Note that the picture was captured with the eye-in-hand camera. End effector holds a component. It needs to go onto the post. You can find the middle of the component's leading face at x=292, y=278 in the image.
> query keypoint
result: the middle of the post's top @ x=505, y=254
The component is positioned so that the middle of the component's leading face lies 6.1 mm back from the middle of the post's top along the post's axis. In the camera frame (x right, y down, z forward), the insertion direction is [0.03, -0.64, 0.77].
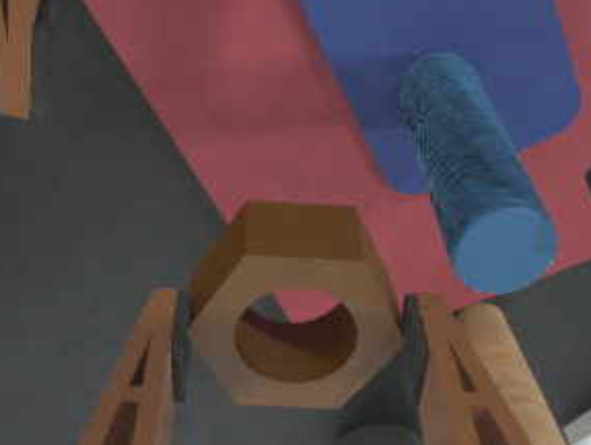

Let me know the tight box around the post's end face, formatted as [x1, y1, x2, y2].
[455, 211, 555, 293]
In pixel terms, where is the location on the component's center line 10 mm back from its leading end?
x=294, y=312
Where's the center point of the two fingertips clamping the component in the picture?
x=294, y=317
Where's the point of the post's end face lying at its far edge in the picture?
x=510, y=291
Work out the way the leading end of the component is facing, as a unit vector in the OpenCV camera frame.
[0.03, -0.64, 0.77]
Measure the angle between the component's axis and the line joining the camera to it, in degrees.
35.5
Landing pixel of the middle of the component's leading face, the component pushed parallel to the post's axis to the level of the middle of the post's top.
x=291, y=259
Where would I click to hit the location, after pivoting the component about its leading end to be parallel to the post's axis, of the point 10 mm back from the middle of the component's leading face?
x=294, y=312
